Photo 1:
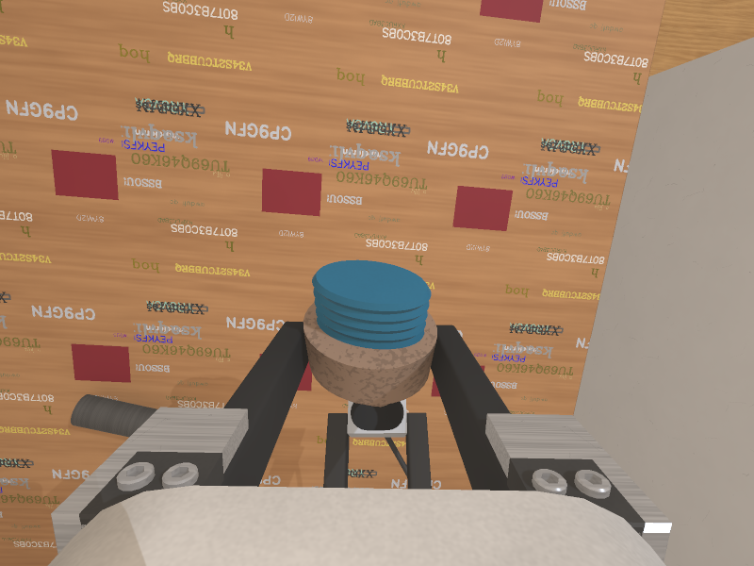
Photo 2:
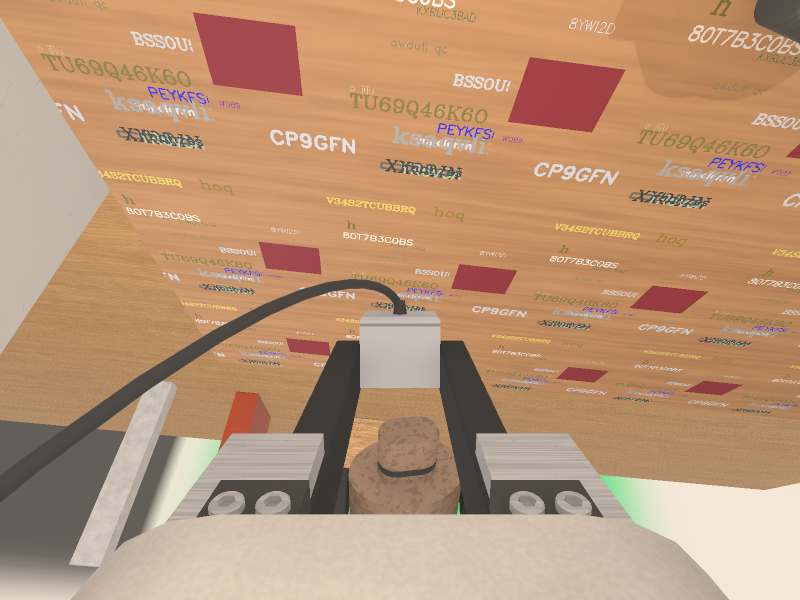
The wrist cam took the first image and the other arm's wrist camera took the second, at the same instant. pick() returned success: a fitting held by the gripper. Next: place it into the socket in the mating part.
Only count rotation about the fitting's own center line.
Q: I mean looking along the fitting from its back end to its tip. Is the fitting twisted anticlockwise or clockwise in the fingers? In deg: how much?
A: Clockwise, 9.9°

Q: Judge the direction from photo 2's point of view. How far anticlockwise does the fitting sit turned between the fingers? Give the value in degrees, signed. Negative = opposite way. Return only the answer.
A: 9.9

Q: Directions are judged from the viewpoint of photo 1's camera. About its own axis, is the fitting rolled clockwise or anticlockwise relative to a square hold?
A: Clockwise
